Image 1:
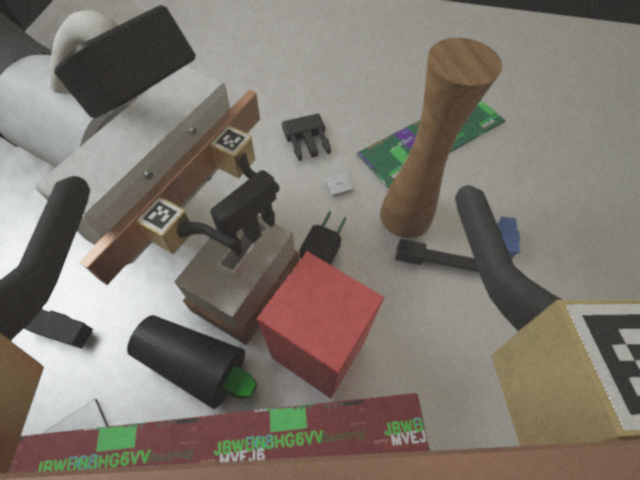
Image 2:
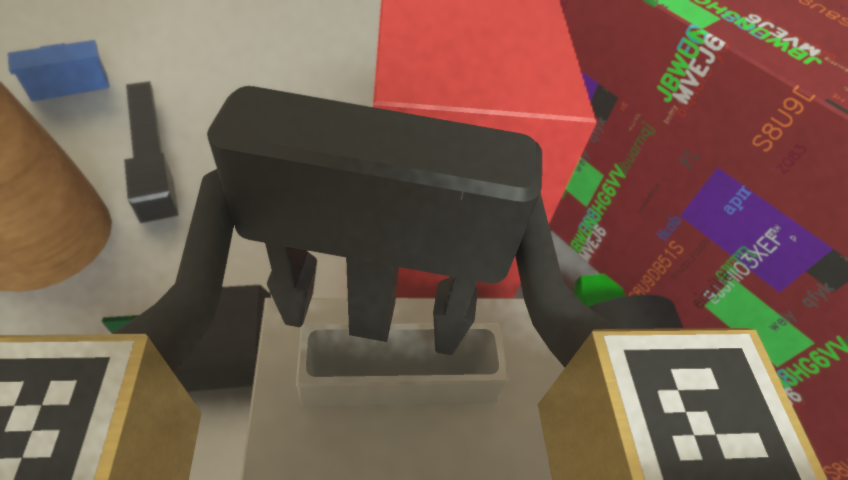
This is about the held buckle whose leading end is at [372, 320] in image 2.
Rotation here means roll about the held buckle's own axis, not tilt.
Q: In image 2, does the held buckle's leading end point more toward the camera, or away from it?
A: Away

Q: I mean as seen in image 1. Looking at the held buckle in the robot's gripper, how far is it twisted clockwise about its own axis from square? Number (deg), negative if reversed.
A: 12

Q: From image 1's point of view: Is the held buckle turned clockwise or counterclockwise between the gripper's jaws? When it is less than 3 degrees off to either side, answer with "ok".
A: Clockwise

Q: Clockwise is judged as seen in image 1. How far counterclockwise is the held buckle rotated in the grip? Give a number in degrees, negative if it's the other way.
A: -12
